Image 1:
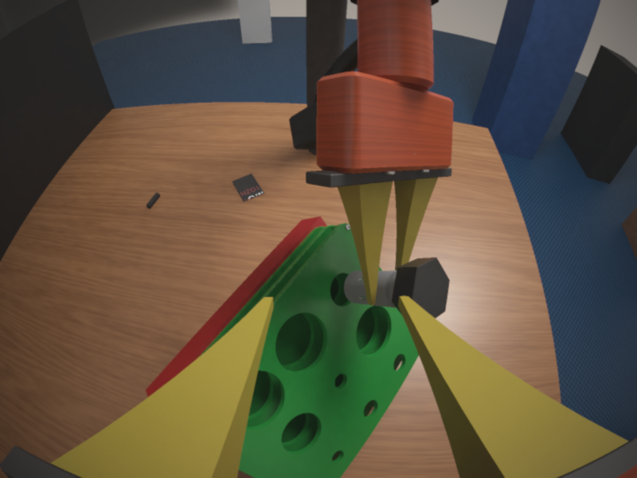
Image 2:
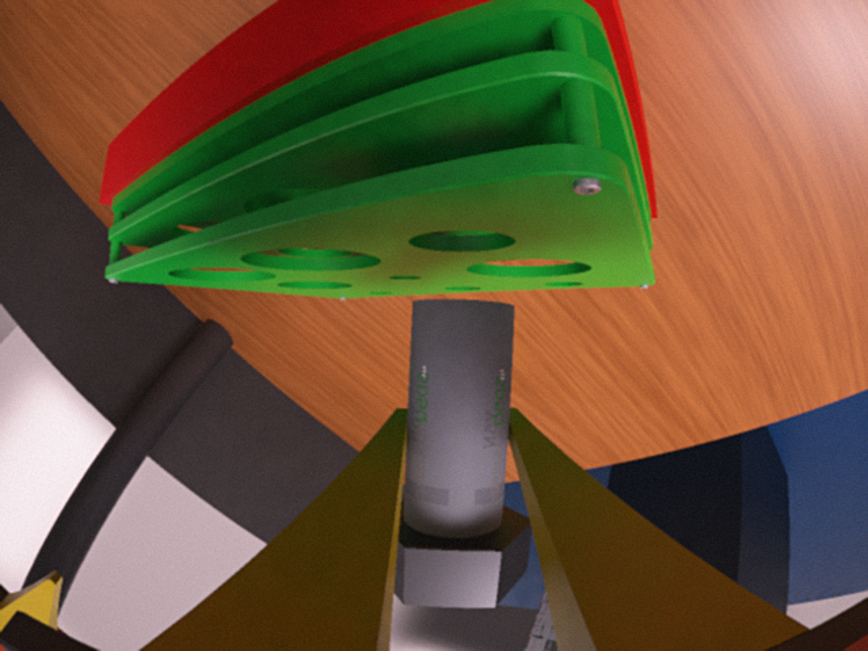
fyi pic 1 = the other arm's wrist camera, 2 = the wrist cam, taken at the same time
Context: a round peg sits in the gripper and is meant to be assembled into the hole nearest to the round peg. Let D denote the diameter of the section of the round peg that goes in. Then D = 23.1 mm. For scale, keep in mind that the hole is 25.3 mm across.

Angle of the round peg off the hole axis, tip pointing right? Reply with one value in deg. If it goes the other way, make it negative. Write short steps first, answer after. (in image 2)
Tip at [463, 304]
50 mm back along its center line: [452, 517]
If it were straight, that would be at [461, 515]
The difference has a component of 9.0 px left
At about 4.22 px/mm, that's 9.0 / 4.22 = 2.1 mm
Its back end leans asin(2.1 / 50) = 2° that way, so its tip points right
Answer: 2
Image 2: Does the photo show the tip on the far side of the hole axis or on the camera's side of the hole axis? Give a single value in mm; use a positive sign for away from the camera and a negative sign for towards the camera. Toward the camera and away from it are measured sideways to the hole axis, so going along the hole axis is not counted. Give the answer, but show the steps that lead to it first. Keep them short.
Image 2: tip at [463, 304], hole at [462, 242]
Image 1: tip at [356, 287], hole at [343, 289]
Let g be the gap along the axis, d the offset away from image 2's camera, and s the offset to the right in image 2
s ≈ 0.2 mm
In image 2 it looks 14.0 mm out along the axis: 0.98 g + 0.2 d = 14.0
In image 1 it looks -2.8 mm across the axis (down is positive): 0.91 d - 0.42 s = -2.8
Solving: g = 14.9 mm, d = -3.0 mm
Answer: -3.0
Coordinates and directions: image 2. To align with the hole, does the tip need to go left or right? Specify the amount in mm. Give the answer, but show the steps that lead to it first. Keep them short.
Tip at [463, 304], hole at [462, 242]
Gap along the axis ≈ 14.9 mm
Pushed straight in, it lands at [463, 239]
Its miss has a component of 1.1 px right
Scale that way ≈ 4.31 px/mm
Offset = 1.1 / 4.31 = 0.3 mm
Answer: left, 0.3 mm
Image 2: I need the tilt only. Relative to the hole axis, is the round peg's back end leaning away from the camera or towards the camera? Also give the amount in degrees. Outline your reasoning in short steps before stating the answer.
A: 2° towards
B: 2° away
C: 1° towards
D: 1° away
If it were straight, the round peg would be seen about 87° from end-on
It's seen about 85° from end-on
Its back end leans 87 - 85 = 2° towards the camera, so its tip points away from the camera
Answer: A
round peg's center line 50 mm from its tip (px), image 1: [412, 289]
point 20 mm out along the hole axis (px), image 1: [362, 291]
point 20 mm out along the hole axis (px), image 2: [462, 327]
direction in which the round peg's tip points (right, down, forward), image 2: [0.05, -1.00, 0.05]
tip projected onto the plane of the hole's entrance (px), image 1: [342, 285]
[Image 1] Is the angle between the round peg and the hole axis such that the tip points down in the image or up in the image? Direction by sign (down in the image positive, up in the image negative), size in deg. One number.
1
